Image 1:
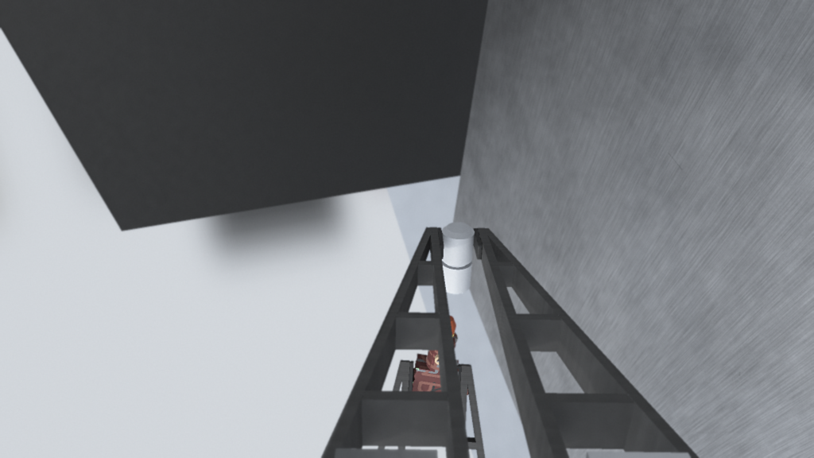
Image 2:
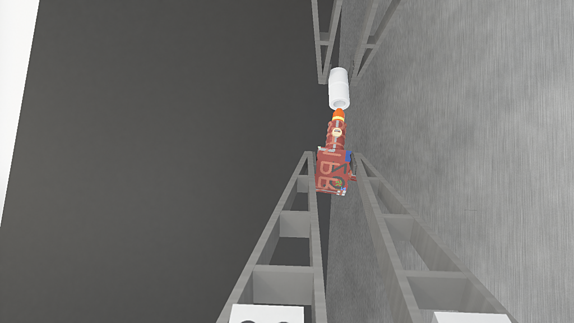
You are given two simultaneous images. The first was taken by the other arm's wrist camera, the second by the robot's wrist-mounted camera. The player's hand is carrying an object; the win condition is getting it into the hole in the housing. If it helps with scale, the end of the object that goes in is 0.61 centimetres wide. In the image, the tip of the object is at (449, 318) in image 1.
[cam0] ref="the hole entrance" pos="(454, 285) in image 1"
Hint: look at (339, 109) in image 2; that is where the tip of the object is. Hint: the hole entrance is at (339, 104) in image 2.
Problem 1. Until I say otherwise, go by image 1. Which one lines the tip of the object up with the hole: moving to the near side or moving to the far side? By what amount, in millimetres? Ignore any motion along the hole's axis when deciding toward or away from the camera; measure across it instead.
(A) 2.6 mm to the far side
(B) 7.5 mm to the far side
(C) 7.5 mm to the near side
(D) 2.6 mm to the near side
B
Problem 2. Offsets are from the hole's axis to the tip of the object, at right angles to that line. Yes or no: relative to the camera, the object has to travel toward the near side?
No
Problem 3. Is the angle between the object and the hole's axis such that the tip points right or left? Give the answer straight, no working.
Right
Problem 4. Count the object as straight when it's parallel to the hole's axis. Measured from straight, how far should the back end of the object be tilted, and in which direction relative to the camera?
6.3°, toward the camera
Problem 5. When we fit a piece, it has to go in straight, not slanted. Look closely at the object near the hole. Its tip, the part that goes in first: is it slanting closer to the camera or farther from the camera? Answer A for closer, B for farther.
A
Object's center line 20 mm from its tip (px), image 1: (439, 355)
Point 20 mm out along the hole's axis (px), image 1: (451, 329)
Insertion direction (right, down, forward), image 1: [0.02, -0.88, -0.47]
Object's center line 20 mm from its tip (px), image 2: (335, 143)
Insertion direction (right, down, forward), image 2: [0.03, -0.86, 0.51]
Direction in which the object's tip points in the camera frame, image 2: [0.16, -0.90, 0.40]
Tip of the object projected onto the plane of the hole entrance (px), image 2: (338, 95)
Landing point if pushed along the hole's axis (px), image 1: (451, 297)
